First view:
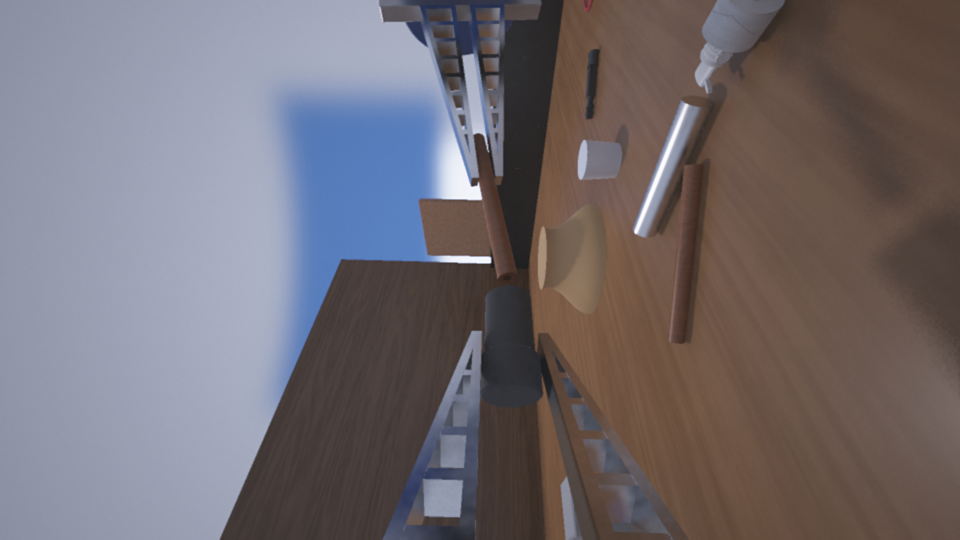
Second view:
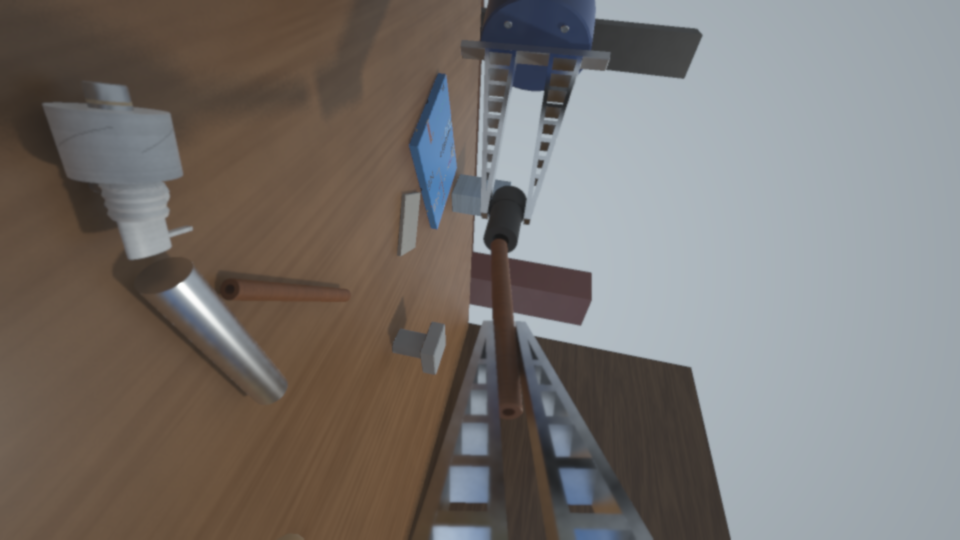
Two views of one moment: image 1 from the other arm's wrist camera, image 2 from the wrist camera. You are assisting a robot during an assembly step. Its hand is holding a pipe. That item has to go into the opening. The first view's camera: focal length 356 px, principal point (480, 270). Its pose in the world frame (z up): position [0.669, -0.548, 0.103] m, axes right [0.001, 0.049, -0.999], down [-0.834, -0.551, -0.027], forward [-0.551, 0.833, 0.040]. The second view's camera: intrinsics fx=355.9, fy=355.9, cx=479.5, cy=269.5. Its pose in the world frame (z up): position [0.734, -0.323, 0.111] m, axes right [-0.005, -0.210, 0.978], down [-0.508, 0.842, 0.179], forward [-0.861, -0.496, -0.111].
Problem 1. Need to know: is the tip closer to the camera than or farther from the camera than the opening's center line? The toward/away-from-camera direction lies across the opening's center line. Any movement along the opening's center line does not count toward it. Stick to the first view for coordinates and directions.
closer
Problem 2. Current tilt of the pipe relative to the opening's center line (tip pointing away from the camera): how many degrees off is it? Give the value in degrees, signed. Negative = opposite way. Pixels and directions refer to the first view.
7.9
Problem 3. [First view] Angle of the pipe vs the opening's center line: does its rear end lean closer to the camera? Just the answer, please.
yes
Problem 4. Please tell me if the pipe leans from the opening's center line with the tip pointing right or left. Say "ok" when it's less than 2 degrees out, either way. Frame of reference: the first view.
right
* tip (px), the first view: (507, 277)
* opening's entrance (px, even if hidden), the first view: (508, 299)
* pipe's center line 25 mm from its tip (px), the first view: (497, 231)
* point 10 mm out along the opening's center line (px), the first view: (507, 280)
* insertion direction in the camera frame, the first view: [-0.03, 0.76, -0.65]
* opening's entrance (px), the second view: (500, 240)
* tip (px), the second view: (498, 246)
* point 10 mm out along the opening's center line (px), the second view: (497, 252)
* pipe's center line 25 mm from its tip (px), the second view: (500, 276)
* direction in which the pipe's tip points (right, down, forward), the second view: [0.01, -0.59, 0.81]
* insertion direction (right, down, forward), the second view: [0.18, -0.67, 0.72]
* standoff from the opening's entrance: 8.7 mm
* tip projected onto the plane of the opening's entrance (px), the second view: (501, 235)
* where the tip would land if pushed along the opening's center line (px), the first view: (508, 294)
